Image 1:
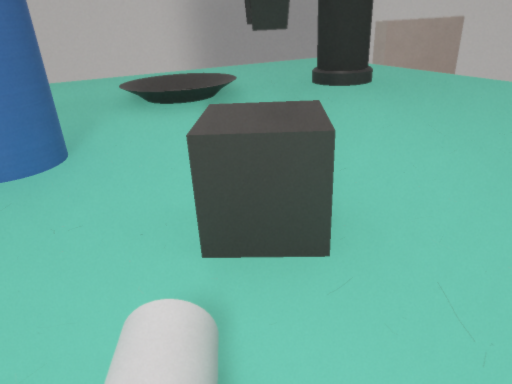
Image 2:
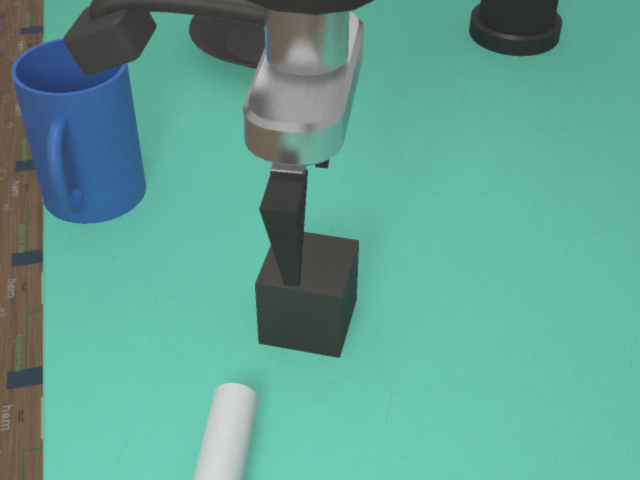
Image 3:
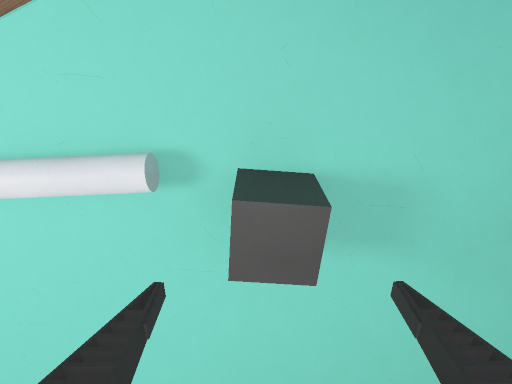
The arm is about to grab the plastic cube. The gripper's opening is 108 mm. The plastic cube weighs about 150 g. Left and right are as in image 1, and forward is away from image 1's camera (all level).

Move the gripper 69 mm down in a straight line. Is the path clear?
Yes
